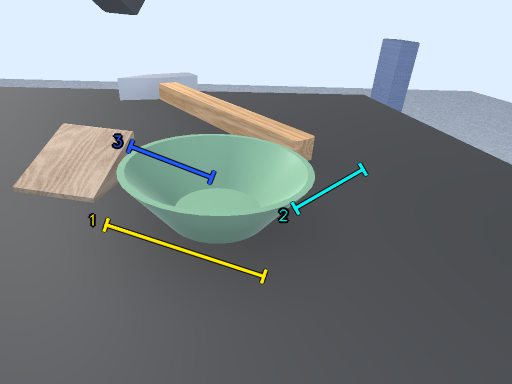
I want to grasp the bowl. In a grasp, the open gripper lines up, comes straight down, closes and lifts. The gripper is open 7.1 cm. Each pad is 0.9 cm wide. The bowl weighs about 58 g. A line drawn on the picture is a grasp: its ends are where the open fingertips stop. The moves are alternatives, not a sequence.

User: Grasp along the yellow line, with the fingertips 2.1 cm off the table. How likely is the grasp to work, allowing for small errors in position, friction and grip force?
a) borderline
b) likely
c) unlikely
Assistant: c

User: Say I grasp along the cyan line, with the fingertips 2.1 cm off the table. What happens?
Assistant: A finger hits the bowl on the way in.
